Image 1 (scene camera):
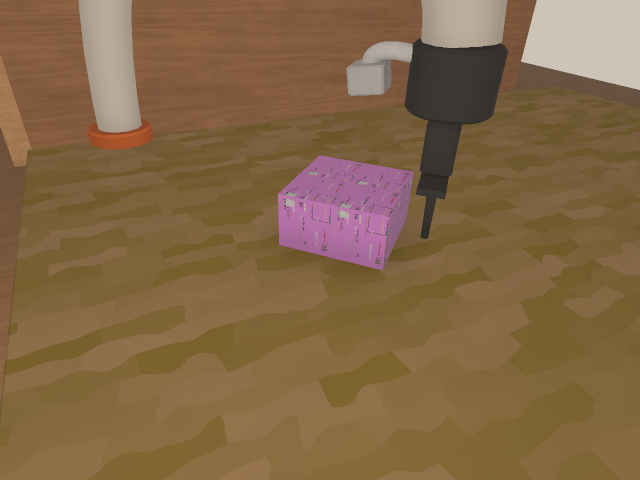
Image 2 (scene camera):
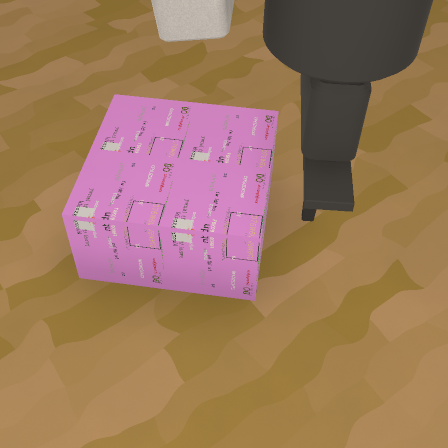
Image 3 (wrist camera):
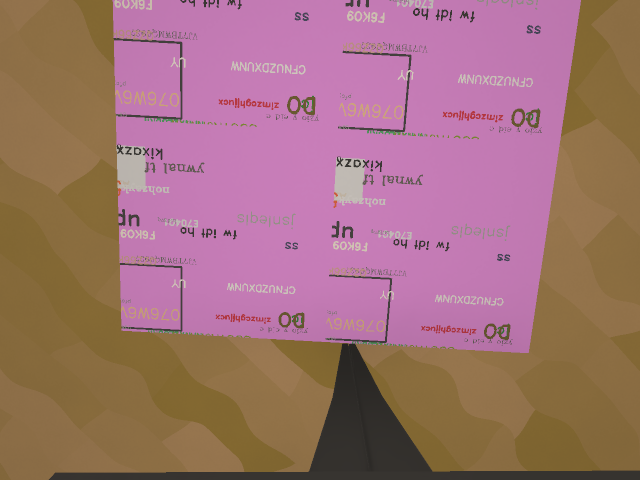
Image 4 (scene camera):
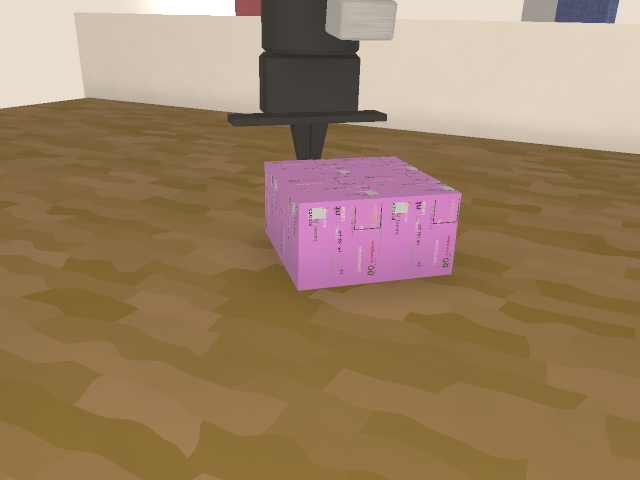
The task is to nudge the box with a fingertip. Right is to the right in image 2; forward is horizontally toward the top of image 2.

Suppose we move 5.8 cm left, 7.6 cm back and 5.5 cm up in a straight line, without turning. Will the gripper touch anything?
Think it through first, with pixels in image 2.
Path of the gripper's tip: [307, 218] to [216, 257]
Height above the table: 0.6 cm to 6.0 cm
After 5.2 cm, a finger hits the box at [266, 197].
Answer: Yes
